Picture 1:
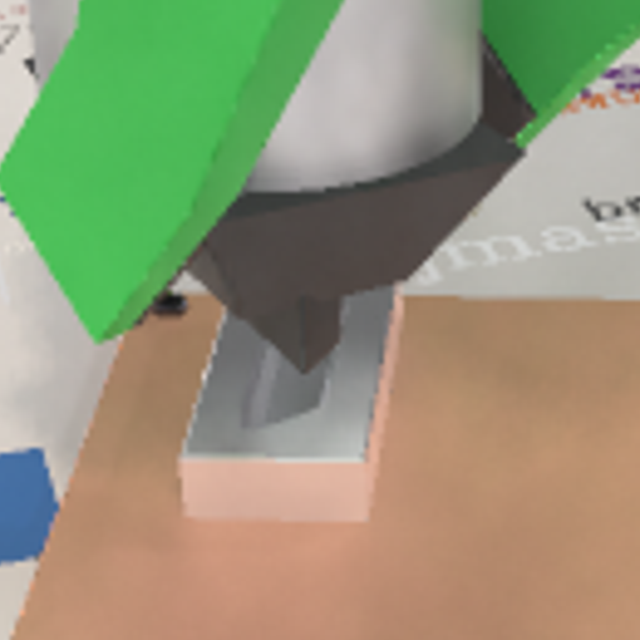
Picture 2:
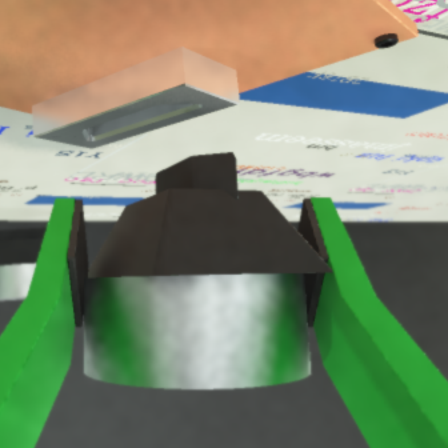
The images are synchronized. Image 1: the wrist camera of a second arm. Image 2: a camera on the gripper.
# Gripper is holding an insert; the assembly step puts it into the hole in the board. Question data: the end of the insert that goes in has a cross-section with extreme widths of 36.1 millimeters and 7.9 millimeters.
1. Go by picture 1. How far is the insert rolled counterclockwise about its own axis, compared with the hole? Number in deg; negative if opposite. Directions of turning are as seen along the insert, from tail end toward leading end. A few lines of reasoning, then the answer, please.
Across its leading end, its midline runs from (241, 316) to (299, 303)
Matched to the hole, that would run from (239, 309) to (302, 310)
So it's rolled about 32° counterclockwise
=> 32
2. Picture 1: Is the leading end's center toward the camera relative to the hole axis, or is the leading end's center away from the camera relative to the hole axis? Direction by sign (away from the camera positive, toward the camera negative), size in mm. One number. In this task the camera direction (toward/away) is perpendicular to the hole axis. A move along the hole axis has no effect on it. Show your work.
Picture 1: leading end at (270, 309), hole at (297, 350)
Picture 2: leading end at (187, 165), hole at (131, 121)
Let g be the gap along the axis, d the offset away from picture 1's camera, and s the offset to the right in picture 1
s ≈ -3.0 mm
In picture 1 it looks 4.9 mm out along the axis: 0.86 g + 0.5 d = 4.9
In picture 2 it looks 12.2 mm across the axis (right is positive): -0.65 d - 0.76 s = 12.2
Solving: g = 14.6 mm, d = -15.3 mm
=> -15.3
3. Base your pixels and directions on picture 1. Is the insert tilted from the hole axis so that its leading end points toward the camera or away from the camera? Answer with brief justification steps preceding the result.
If it were straight, the insert would be seen about 61° from end-on
It's seen about 65° from end-on
Its tail end leans 65 - 61 = 4° away from the camera, so its leading end points toward the camera
=> toward
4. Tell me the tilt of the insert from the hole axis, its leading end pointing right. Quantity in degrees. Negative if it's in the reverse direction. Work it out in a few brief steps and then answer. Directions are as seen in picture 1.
Leading end at (270, 309)
10 mm back along its center line: (266, 231)
If it were straight, that would be at (265, 234)
The difference has a component of 0.8 px right
At about 8.64 px/mm, that's 0.8 / 8.64 = 0.1 mm
Its tail end leans asin(0.1 / 10) = 1° that way, so its leading end points left
=> -1
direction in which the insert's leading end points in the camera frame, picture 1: [0.03, 0.85, 0.52]
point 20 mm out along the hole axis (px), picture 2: (137, 199)
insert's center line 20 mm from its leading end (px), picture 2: (190, 251)
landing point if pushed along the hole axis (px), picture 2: (181, 106)
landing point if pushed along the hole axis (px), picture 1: (277, 414)
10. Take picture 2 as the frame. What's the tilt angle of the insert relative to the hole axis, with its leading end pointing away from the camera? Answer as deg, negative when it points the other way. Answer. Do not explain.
-3
